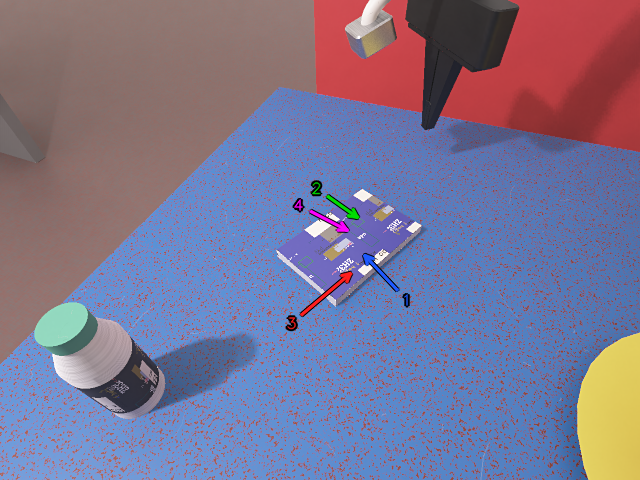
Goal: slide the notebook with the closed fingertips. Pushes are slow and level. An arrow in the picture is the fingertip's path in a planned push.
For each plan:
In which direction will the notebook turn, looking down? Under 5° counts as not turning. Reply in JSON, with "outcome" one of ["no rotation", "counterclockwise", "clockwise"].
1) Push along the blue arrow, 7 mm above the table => {"outcome": "no rotation"}
